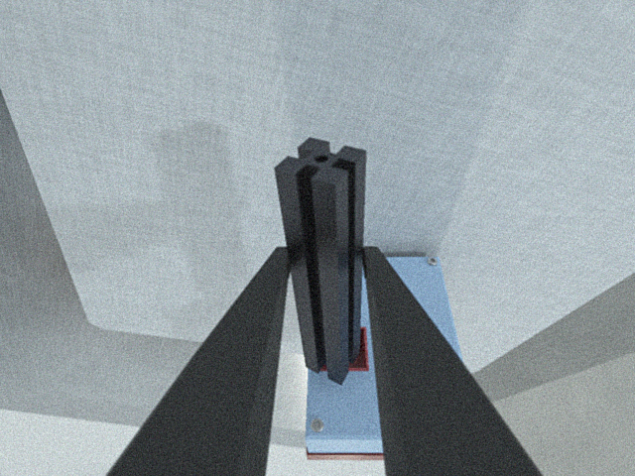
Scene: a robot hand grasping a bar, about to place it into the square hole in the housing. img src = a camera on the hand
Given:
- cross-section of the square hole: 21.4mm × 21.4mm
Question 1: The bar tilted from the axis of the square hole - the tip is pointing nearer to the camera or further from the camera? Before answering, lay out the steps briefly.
If it were straight, the bar would be seen about 23° from end-on
It's seen about 30° from end-on
Its back end leans 30 - 23 = 7° further from the camera, so its tip points nearer to the camera
=> nearer
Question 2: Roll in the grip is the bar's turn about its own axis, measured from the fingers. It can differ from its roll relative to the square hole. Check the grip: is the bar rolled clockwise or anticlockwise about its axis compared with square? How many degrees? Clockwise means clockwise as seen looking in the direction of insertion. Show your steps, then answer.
Across its tip, its midline runs from [315, 351] to [350, 368]
Square in the fingers, that would run from [312, 360] to [353, 359]
So it's rolled about 29° clockwise
=> 29 degrees clockwise
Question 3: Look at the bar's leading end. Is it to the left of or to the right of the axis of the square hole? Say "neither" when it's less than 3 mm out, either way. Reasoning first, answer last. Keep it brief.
Tip at [332, 359], square hole at [344, 347]
Gap along the axis ≈ 3.3 mm
Pushed straight in, it lands at [333, 362]
Its miss has a component of 11.4 px to the left
Scale that way ≈ 1.95 px/mm
Offset = 11.4 / 1.95 = 5.8 mm
=> left
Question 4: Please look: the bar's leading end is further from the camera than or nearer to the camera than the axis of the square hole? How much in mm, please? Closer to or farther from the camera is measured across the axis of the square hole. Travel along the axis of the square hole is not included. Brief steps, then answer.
Tip at [332, 359], square hole at [344, 347]
Gap along the axis ≈ 3.3 mm
Pushed straight in, it lands at [333, 362]
Its miss has a component of 15.0 px nearer to the camera
Scale that way ≈ 1.86 px/mm
Offset = 15.0 / 1.86 = 8.1 mm
=> 8.1 mm nearer
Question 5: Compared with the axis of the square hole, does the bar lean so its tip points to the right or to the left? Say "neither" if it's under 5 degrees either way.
neither
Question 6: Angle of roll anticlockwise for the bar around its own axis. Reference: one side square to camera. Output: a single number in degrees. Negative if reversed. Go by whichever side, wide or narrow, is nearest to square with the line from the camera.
-31
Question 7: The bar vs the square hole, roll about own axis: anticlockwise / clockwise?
clockwise
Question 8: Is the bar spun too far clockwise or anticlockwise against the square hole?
clockwise
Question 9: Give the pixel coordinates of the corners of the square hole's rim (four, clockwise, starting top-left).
[324, 328], [364, 328], [366, 367], [323, 367]
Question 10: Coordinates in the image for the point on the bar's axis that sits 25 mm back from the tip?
[331, 331]
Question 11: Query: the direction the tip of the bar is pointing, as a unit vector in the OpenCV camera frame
[0.05, 0.72, 0.69]
